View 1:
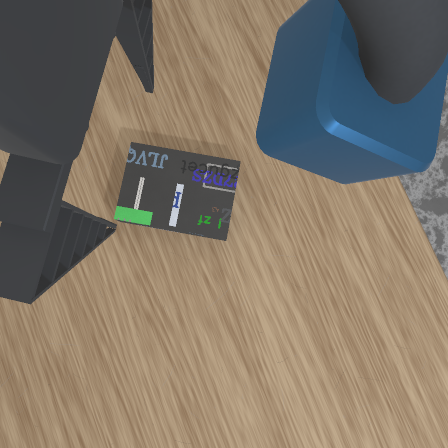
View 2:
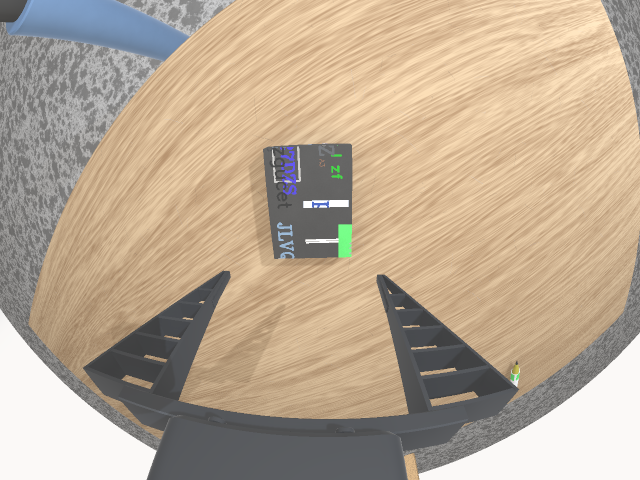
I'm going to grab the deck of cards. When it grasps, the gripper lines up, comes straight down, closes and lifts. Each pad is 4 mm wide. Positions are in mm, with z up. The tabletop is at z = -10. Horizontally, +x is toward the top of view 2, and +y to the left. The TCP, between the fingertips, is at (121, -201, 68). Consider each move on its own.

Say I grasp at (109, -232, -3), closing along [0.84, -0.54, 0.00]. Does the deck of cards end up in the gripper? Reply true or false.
false

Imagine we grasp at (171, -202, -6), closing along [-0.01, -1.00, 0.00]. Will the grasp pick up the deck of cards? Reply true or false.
true

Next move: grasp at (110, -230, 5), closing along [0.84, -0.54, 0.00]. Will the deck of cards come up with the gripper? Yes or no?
No

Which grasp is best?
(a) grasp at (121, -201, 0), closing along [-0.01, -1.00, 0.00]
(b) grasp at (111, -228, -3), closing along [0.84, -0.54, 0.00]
(a)

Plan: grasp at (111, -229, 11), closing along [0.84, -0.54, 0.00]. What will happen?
The fingers miss it, and close on air.

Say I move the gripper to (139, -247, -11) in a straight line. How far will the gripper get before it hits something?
About 73 mm
